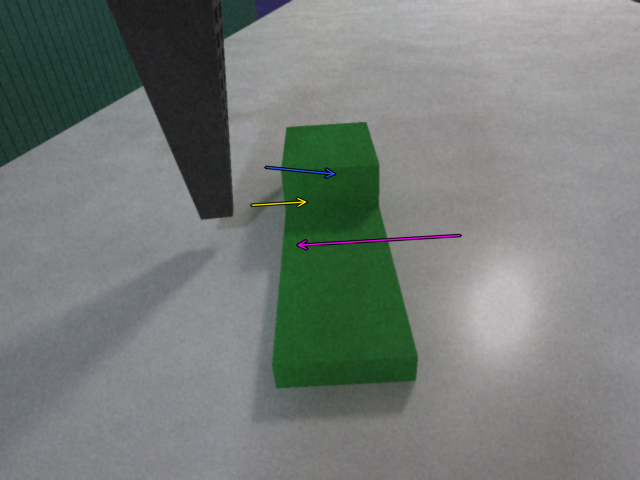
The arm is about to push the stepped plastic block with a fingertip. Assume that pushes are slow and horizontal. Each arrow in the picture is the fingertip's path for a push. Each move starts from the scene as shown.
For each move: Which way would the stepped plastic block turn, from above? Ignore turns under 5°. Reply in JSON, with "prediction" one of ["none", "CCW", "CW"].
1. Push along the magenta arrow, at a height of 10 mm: {"prediction": "CW"}
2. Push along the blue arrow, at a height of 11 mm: {"prediction": "CW"}
